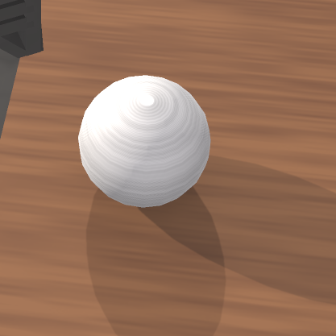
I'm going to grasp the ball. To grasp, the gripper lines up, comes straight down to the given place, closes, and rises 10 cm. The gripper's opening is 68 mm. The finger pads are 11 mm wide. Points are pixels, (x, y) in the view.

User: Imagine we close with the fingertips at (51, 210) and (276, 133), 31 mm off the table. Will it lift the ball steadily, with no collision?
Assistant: No.
